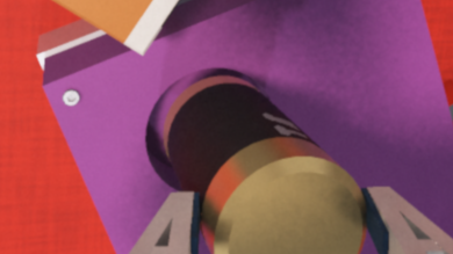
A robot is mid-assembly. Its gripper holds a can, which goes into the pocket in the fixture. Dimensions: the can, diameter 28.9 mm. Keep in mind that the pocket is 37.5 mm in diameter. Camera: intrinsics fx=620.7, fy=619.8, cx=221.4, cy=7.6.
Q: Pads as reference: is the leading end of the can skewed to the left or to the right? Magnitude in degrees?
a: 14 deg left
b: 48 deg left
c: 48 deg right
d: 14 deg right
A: a
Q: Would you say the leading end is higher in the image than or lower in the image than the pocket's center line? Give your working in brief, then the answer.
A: Leading end at (217, 127), pocket at (212, 133)
Gap along the axis ≈ 10.4 mm
Pushed straight in, it lands at (207, 114)
Its miss has a component of 19.2 px toward the top of the picture
Scale that way ≈ 3.45 px/mm
Offset = 19.2 / 3.45 = 5.6 mm
Answer: higher
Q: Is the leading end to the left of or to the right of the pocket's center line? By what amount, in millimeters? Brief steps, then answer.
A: Leading end at (217, 127), pocket at (212, 133)
Gap along the axis ≈ 10.4 mm
Pushed straight in, it lands at (207, 114)
Its miss has a component of 5.1 px to the left
Scale that way ≈ 3.53 px/mm
Offset = 5.1 / 3.53 = 1.4 mm
Answer: left, 1.4 mm
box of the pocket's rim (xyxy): [145, 67, 276, 196]
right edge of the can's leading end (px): (262, 123)
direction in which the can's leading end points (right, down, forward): [-0.26, -0.16, 0.95]
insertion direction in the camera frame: [-0.26, -0.16, 0.95]
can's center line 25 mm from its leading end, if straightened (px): (245, 166)
